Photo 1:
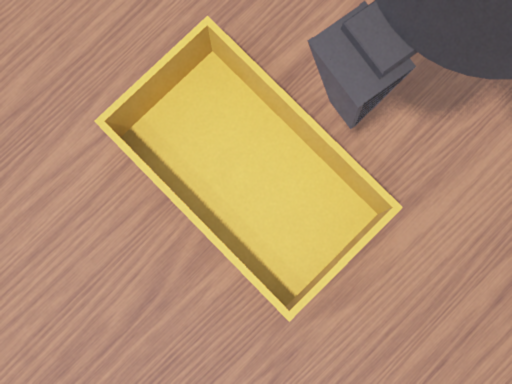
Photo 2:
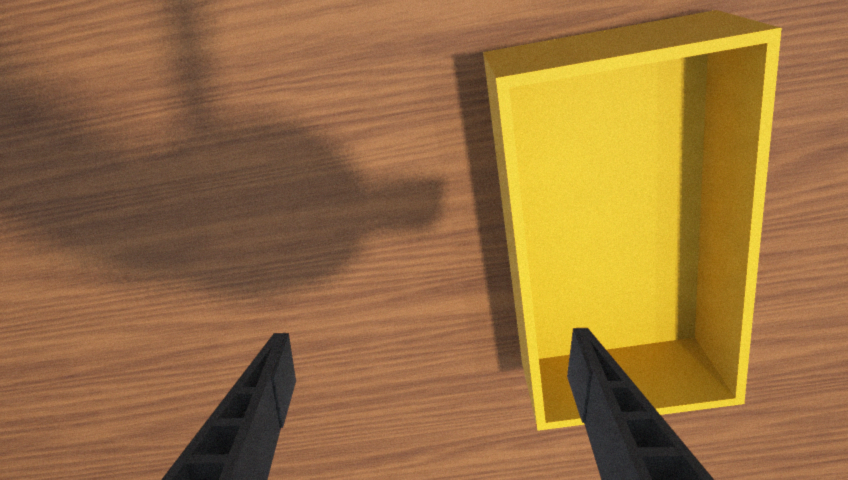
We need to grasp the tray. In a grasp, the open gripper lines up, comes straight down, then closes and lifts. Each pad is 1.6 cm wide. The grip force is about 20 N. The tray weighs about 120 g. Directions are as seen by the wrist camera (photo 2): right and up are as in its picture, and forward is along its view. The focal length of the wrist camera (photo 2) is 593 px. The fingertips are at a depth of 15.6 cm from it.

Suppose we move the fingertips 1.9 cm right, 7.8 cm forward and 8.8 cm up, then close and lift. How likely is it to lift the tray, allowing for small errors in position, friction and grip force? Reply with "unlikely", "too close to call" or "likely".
likely

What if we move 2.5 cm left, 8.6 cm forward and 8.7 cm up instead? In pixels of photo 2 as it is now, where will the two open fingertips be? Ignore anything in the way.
(278, 104) and (456, 100)

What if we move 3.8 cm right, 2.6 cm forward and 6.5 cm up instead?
(434, 129) and (672, 124)
